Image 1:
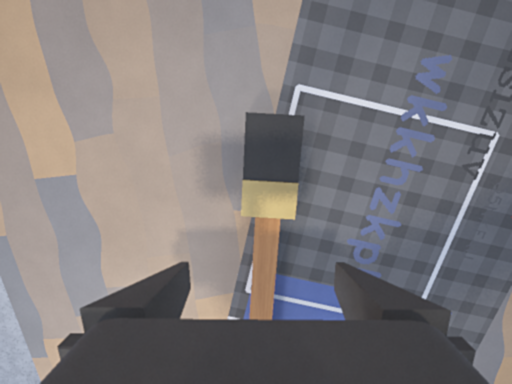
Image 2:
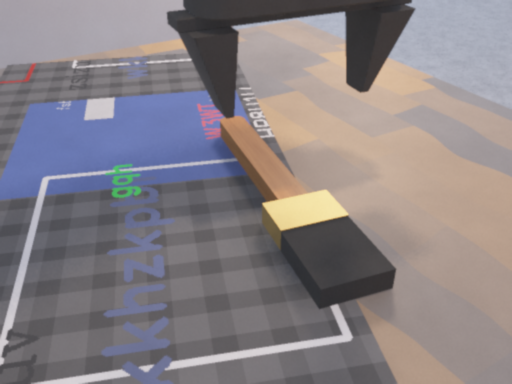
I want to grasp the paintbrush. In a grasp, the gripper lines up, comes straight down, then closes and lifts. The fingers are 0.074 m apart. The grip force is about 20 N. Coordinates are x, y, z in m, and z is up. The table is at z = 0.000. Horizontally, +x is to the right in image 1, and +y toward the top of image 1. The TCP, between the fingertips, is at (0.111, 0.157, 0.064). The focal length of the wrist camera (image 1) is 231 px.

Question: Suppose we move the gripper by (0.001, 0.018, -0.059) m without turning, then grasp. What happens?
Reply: It's held firmly, and lifts cleanly.

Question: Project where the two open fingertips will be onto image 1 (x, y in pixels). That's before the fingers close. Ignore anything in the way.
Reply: (214, 209) and (313, 208)

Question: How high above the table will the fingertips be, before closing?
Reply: 0.005 m
